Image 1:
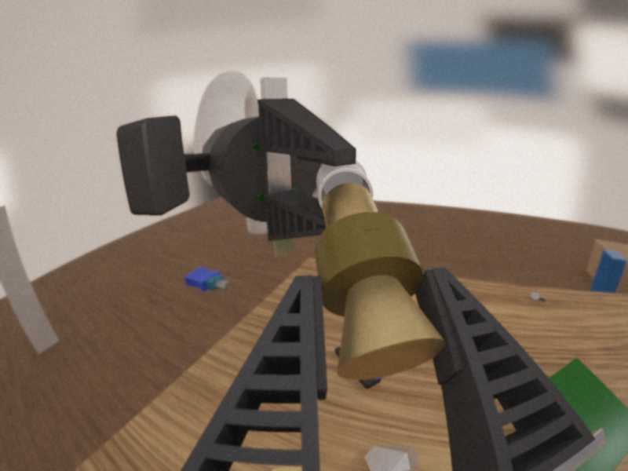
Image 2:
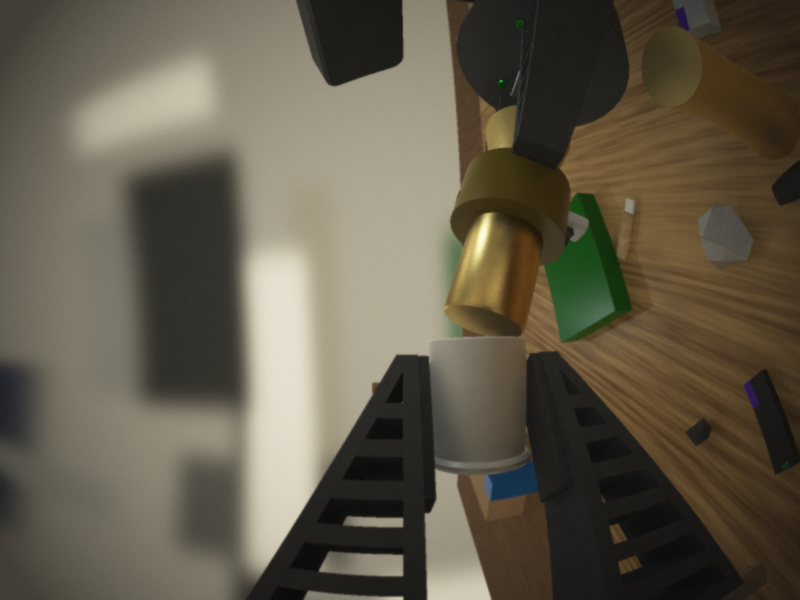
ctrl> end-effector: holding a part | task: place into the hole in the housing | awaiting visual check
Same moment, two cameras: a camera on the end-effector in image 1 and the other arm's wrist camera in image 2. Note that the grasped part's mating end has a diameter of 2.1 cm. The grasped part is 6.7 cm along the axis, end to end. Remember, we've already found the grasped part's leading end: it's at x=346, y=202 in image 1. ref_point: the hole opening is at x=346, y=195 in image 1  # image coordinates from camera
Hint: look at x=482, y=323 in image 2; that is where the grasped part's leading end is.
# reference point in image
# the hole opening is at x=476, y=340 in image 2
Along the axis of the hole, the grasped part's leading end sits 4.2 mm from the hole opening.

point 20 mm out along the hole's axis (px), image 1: x=350, y=211
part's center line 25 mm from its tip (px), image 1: x=360, y=246
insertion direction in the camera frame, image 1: [0.04, -0.43, 0.90]
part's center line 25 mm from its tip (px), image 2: x=505, y=239
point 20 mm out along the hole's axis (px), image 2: x=473, y=260
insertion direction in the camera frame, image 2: [0.00, 0.99, -0.17]
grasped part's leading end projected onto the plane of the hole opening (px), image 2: x=483, y=340
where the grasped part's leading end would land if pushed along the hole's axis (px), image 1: x=346, y=199

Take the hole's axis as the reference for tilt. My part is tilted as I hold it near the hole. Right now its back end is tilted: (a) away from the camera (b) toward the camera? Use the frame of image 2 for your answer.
a

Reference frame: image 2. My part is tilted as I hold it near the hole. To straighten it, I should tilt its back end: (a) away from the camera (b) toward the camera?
b

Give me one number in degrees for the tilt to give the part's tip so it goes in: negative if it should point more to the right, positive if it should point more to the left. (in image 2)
-18°

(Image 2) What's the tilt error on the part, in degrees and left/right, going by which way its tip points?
18° left

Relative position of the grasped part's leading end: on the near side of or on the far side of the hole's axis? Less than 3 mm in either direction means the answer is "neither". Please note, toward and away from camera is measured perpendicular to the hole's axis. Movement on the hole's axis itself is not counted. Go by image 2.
neither

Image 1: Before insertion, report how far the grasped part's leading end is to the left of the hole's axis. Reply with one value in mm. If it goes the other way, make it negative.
0.5

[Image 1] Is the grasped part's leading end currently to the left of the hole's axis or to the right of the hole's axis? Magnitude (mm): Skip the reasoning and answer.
0.5 mm left
